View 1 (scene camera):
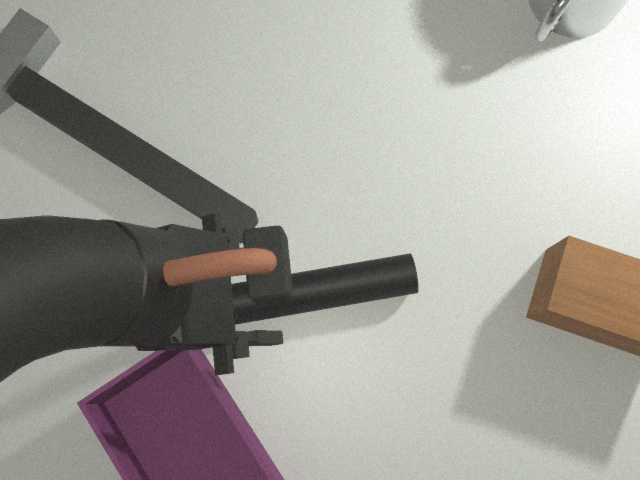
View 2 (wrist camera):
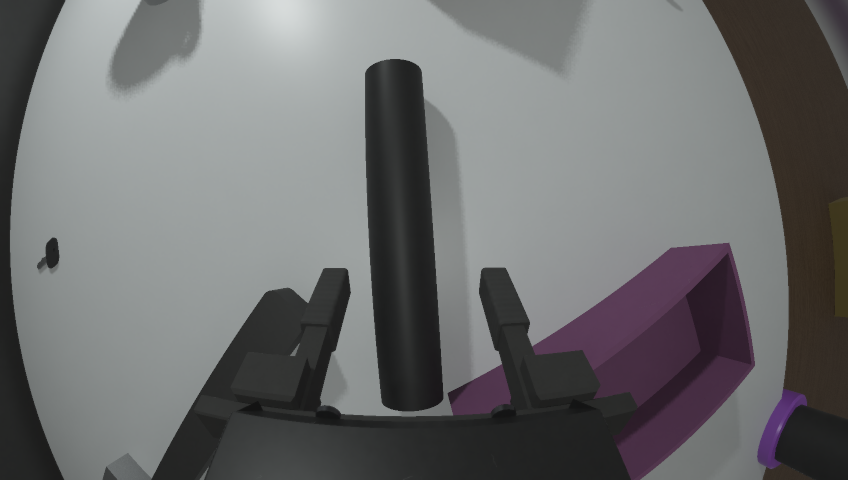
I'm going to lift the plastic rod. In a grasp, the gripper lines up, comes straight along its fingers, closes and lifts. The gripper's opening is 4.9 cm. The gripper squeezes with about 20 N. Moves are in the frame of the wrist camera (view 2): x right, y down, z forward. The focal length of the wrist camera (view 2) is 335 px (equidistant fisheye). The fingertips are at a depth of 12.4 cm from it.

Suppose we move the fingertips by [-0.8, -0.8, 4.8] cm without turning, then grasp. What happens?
It's held firmly, and lifts cleanly.
